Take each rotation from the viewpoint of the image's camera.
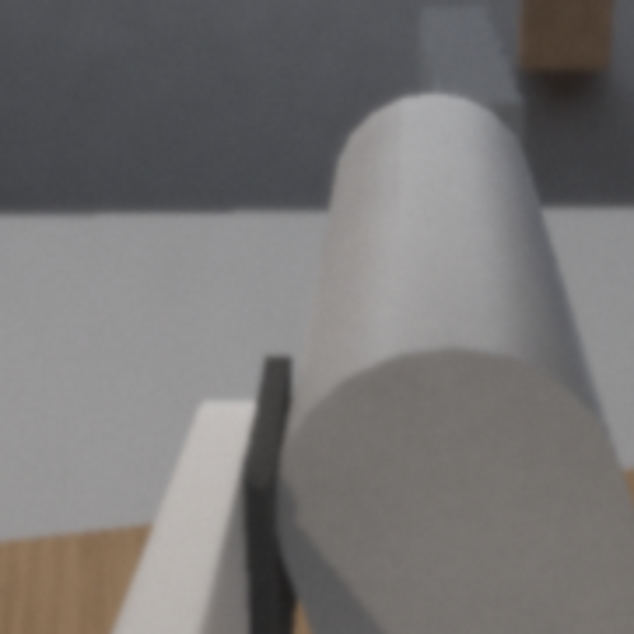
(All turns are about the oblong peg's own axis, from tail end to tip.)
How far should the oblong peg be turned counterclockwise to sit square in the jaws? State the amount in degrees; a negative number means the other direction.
-17.7
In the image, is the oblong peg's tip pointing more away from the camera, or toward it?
away
